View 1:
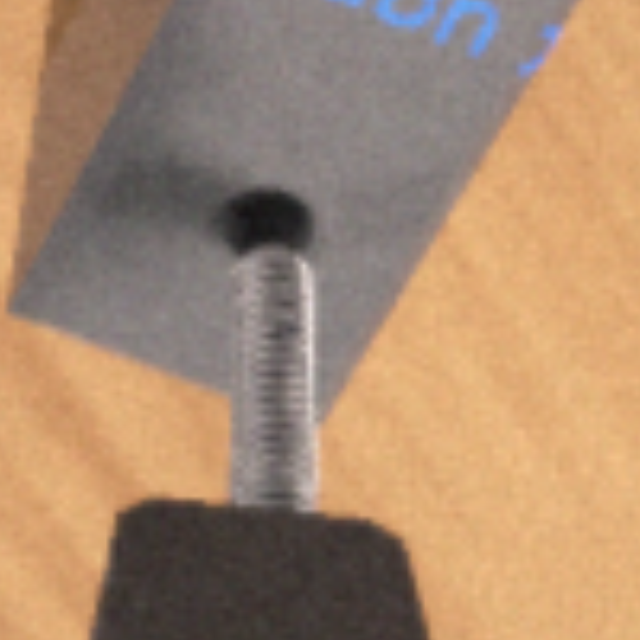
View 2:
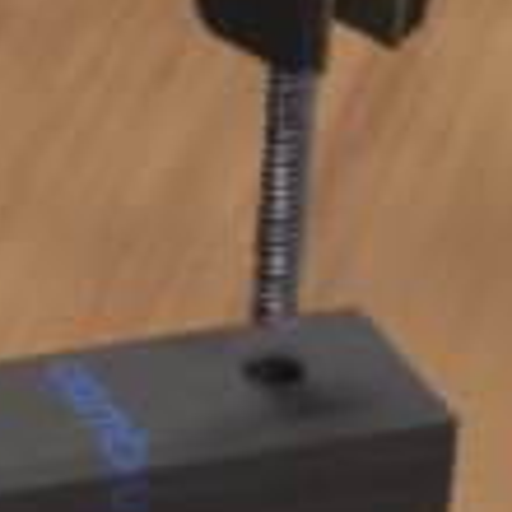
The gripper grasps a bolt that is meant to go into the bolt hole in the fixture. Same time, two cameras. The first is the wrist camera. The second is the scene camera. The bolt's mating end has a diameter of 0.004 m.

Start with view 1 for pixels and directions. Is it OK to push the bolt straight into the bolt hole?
Yes. It's lined up and straight, so guide it straight in.

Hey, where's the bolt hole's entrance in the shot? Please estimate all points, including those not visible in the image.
(268, 234)

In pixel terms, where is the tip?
(271, 276)

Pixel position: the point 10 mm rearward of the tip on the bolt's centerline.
(272, 404)

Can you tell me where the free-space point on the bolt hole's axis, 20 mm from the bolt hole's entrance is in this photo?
(268, 495)

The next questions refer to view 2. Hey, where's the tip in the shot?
(273, 319)

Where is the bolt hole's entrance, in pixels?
(273, 365)

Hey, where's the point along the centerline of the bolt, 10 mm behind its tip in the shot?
(282, 200)

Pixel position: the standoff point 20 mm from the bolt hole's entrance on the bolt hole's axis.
(292, 127)

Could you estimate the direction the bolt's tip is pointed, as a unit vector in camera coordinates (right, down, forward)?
[0.02, 0.80, 0.60]

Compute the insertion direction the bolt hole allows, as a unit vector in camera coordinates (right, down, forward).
[0.02, 0.80, 0.60]

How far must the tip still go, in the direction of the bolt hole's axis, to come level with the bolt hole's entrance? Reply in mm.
4.0 mm

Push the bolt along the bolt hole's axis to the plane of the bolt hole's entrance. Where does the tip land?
(269, 365)

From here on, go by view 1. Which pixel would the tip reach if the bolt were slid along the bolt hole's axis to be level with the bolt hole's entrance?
(271, 230)
